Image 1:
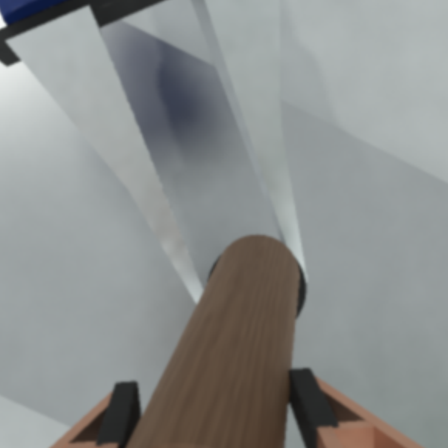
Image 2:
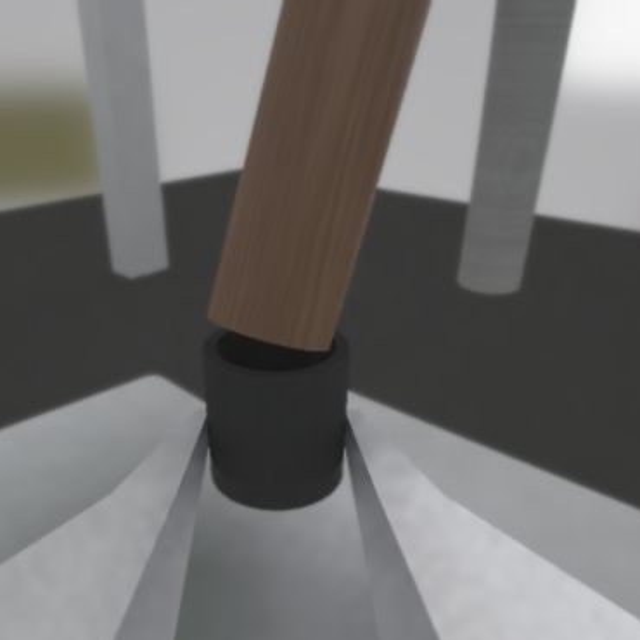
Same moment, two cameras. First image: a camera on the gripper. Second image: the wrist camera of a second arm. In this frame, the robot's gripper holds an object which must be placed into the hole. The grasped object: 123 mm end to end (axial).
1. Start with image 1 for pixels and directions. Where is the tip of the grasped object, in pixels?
(257, 275)
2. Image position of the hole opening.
(256, 290)
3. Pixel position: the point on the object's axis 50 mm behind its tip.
(240, 334)
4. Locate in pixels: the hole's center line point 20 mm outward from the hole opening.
(261, 290)
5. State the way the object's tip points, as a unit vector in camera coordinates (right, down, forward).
[0.14, -0.44, 0.89]
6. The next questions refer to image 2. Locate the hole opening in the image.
(276, 344)
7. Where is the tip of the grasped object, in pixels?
(268, 331)
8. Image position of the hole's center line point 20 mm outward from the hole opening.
(275, 258)
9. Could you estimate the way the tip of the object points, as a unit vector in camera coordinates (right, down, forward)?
[-0.26, 0.93, 0.27]
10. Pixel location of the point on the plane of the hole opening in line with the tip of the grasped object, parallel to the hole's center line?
(269, 352)
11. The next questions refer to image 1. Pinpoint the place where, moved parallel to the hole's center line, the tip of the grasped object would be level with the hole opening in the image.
(256, 276)
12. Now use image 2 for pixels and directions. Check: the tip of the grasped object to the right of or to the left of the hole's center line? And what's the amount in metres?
left, 0.002 m
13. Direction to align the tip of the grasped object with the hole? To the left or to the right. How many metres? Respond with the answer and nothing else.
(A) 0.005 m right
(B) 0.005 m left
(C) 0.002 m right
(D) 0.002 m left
C
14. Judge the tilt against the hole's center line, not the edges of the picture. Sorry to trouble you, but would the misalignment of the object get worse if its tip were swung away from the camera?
No
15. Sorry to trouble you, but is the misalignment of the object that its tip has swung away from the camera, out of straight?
No
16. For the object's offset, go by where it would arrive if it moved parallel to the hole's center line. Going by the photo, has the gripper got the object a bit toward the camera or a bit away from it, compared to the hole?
A bit toward the camera, 4 mm.
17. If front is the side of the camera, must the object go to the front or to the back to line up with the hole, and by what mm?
To the back, 4 mm.
